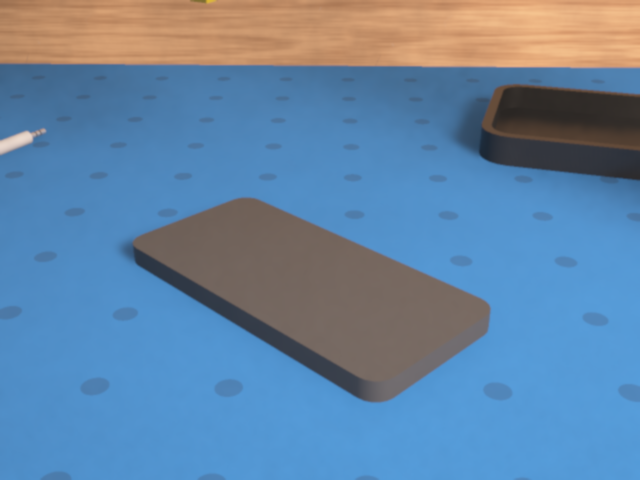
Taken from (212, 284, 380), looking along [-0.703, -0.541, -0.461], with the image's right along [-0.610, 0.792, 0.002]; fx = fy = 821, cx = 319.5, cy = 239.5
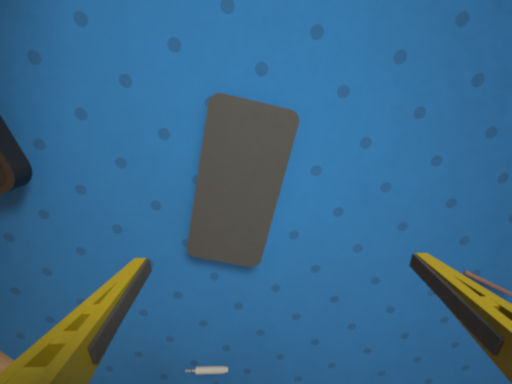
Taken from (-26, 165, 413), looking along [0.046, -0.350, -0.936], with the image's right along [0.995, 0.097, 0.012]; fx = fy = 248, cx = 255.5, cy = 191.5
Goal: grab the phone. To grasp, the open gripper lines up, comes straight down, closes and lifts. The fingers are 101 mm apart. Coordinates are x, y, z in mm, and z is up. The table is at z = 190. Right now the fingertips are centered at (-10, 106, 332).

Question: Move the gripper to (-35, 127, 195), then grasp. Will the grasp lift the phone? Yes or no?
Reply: Yes
